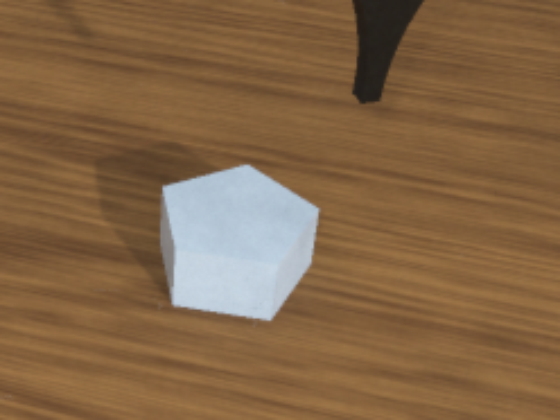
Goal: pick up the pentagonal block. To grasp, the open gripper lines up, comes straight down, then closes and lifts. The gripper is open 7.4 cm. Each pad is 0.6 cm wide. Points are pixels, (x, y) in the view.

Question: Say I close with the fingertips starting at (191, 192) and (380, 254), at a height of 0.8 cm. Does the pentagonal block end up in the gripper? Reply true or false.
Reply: false
